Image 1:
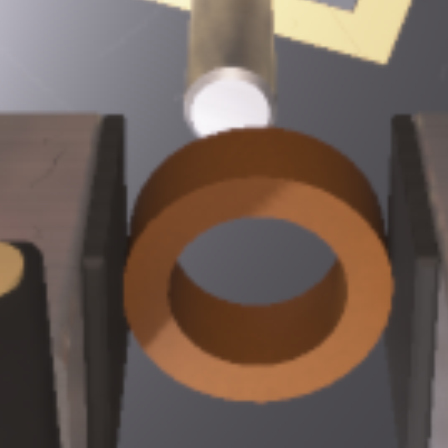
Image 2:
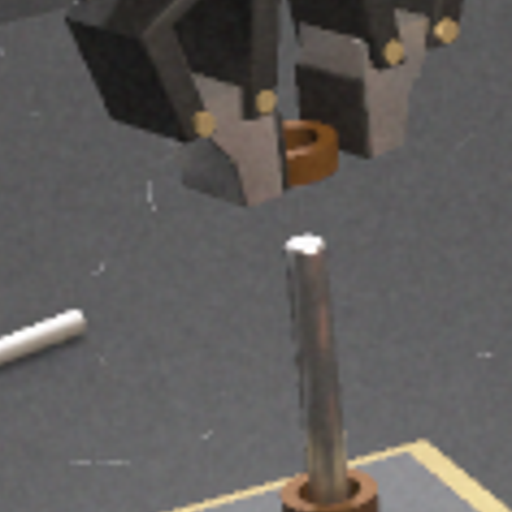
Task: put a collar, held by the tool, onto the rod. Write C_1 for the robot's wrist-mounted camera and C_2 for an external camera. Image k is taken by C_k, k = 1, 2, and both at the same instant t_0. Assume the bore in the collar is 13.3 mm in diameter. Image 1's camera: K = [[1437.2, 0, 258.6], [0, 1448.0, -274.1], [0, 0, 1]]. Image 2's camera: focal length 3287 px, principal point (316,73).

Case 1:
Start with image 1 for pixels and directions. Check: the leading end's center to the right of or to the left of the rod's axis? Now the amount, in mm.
2.2 mm right
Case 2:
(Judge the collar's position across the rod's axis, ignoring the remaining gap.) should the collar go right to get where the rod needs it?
no
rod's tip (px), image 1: (230,113)
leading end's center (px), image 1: (256,234)
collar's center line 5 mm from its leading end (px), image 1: (257,278)
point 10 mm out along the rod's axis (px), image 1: (229,182)
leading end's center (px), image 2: (288,169)
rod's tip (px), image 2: (305,242)
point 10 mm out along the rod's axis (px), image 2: (300,196)
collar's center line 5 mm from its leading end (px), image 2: (286,146)
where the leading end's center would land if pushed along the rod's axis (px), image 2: (296,245)
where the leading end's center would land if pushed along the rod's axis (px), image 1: (255,114)
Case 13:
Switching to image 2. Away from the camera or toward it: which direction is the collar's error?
Toward the camera.
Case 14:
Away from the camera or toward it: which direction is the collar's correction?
Away from the camera.
